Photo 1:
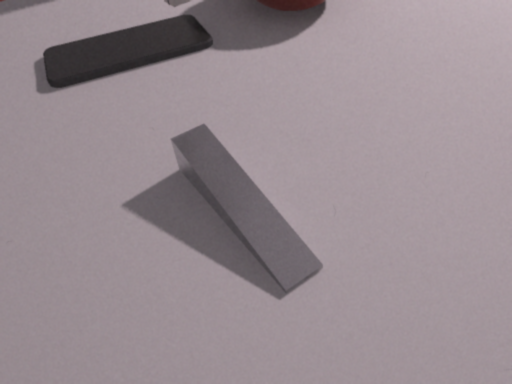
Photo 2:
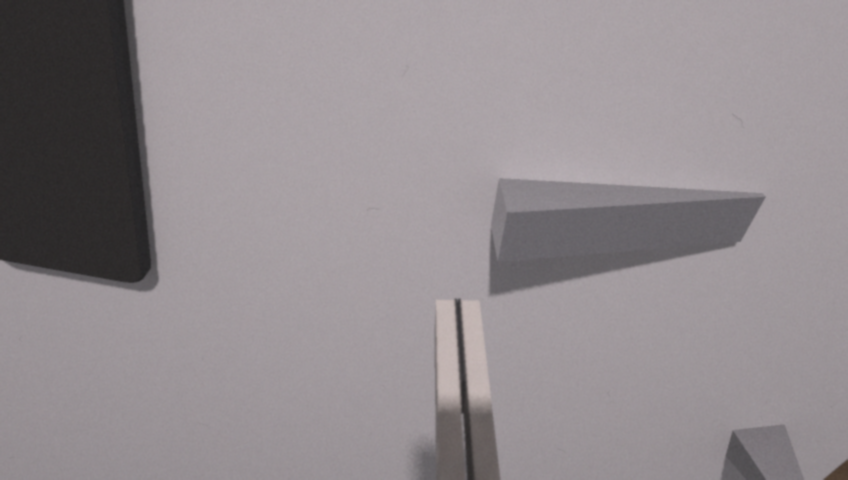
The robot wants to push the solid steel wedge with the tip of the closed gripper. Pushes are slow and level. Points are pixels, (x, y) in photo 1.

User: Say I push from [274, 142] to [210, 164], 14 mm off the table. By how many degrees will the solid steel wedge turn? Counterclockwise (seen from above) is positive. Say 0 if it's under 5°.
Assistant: 17
